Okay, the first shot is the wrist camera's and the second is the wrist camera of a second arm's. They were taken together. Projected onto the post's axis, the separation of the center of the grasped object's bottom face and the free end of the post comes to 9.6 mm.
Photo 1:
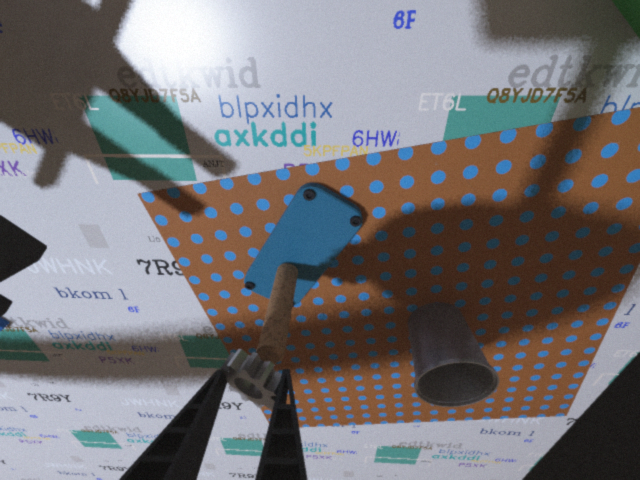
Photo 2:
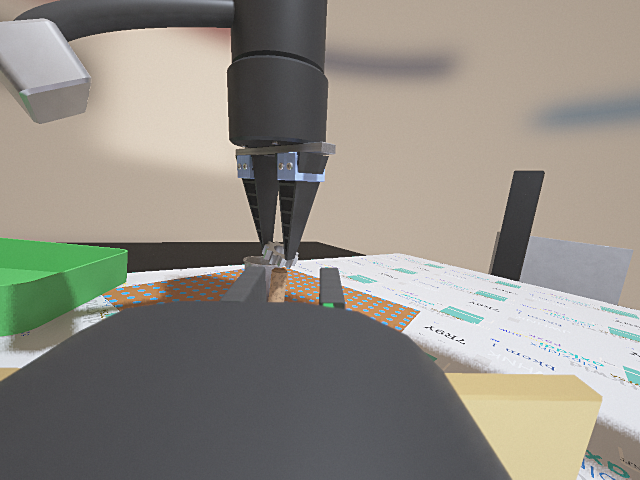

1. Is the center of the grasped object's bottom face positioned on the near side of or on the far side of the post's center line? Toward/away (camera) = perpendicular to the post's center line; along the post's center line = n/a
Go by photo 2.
Near side
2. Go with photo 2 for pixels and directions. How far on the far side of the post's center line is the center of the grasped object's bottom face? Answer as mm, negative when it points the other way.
-4.4
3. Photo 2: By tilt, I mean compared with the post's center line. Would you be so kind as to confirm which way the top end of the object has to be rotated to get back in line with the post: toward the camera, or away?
Away
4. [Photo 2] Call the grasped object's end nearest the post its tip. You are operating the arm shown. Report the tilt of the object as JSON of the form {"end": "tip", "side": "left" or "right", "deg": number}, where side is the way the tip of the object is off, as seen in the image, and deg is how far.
{"end": "tip", "side": "left", "deg": 14}
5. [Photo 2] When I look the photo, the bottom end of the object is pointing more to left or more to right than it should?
left
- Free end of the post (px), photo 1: (269, 357)
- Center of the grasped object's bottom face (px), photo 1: (258, 371)
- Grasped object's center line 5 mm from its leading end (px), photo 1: (252, 381)
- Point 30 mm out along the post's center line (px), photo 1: (254, 427)
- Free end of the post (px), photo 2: (279, 268)
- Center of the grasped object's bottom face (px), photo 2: (278, 258)
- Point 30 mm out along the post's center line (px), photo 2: (283, 232)
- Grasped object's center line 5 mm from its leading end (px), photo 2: (281, 253)
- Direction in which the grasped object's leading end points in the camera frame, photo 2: [-0.38, 0.86, 0.33]
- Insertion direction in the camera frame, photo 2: [-0.13, 0.98, 0.13]
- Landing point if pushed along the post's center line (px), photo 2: (277, 270)
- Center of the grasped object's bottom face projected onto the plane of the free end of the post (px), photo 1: (263, 352)
